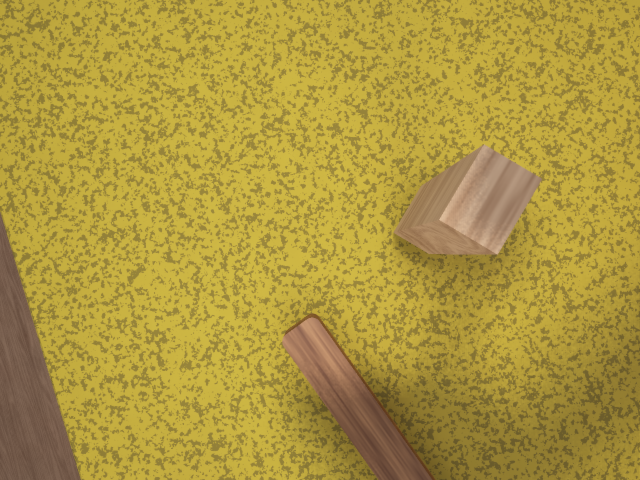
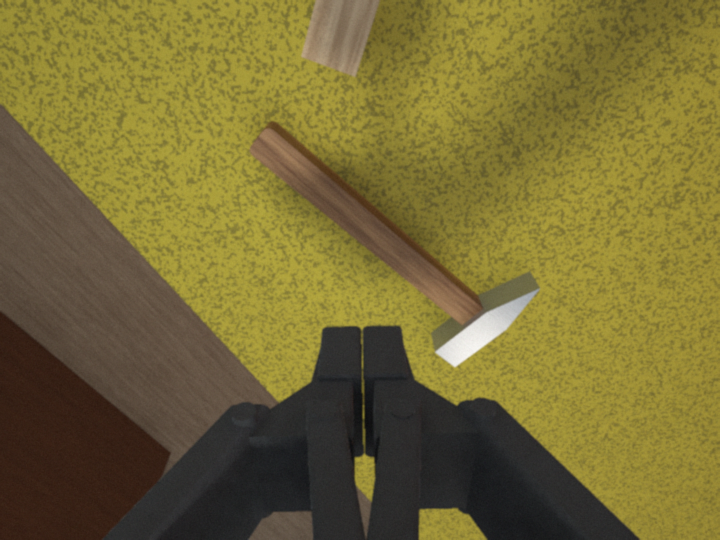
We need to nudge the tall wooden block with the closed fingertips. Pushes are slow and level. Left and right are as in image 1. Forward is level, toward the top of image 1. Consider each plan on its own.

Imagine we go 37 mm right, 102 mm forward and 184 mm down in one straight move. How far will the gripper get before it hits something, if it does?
About 154 mm

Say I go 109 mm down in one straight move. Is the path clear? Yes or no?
Yes

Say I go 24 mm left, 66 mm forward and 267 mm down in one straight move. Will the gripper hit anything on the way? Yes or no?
Yes

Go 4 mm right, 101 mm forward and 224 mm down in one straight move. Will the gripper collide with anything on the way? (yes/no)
yes
